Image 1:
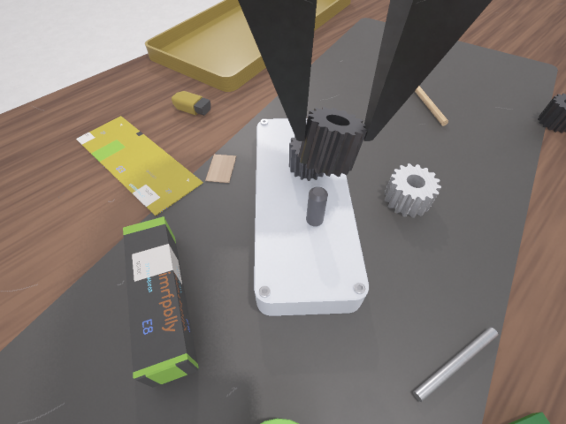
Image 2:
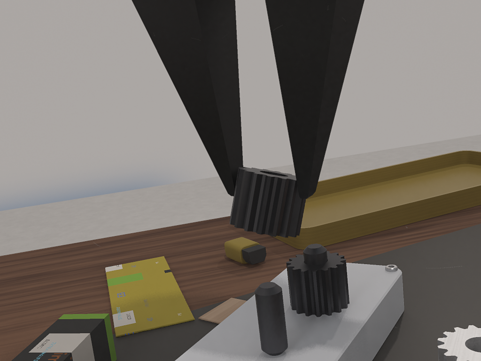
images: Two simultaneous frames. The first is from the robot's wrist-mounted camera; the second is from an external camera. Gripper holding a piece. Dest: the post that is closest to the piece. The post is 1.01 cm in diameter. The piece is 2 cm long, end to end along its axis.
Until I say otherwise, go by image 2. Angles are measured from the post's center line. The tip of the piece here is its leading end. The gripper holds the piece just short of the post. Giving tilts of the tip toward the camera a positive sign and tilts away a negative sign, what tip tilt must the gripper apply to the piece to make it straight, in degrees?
-6°
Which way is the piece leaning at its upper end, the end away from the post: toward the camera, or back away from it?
Back away from it
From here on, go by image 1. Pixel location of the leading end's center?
[325, 160]
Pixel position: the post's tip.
[318, 191]
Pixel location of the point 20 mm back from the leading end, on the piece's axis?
[338, 120]
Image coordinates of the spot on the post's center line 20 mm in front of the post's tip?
[322, 164]
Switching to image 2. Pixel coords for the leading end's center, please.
[264, 228]
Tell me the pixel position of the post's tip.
[267, 285]
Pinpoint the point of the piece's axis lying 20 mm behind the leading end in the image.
[273, 173]
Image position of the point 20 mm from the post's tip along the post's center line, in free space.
[261, 233]
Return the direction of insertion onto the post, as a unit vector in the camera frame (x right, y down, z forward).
[0.11, 0.97, 0.20]
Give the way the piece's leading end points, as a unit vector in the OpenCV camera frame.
[-0.17, 0.98, 0.11]
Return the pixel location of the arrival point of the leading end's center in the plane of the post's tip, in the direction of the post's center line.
[270, 285]
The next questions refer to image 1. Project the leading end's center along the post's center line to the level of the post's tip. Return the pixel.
[320, 191]
